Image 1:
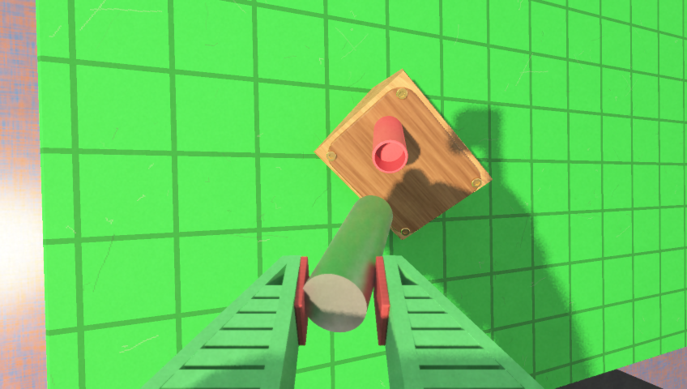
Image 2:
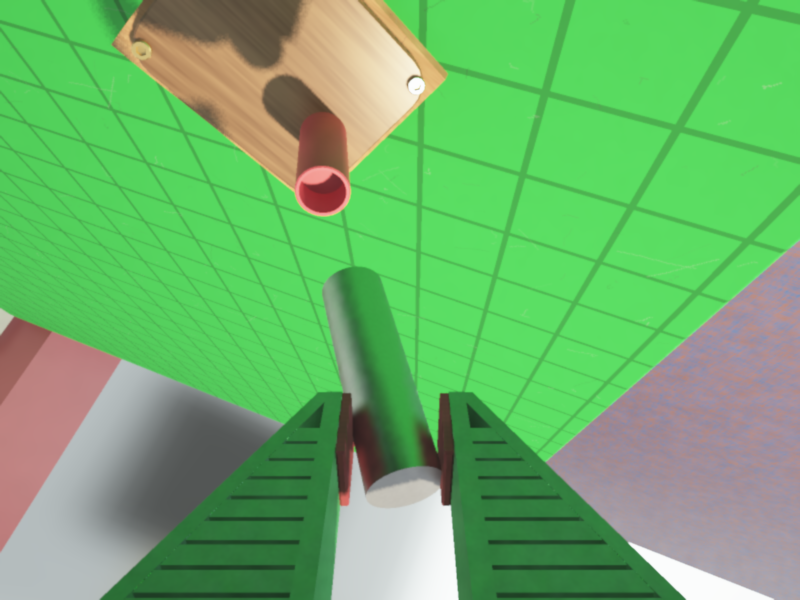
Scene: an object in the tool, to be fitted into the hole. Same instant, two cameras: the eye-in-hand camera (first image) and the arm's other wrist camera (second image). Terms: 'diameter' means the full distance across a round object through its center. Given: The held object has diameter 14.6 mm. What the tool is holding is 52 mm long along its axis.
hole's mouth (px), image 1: [389, 157]
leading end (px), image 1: [372, 215]
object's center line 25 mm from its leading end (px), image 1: [357, 247]
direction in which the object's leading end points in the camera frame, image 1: [0.24, -0.32, 0.92]
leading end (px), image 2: [352, 289]
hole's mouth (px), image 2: [322, 192]
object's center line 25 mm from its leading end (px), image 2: [374, 371]
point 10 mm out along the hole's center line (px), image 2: [322, 207]
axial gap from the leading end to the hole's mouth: 53.5 mm
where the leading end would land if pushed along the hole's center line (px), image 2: [346, 186]
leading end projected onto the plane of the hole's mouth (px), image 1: [374, 159]
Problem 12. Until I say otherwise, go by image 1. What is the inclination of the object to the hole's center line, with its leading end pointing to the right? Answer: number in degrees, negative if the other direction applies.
8
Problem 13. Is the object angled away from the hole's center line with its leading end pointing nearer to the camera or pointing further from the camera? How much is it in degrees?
9° further
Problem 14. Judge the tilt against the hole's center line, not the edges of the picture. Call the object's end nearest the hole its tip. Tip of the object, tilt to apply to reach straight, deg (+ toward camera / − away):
9°
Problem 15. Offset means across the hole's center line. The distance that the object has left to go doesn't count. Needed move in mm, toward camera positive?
1.1 mm
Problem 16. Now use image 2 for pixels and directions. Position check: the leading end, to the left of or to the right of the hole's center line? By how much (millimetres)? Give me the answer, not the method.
7.3 mm right
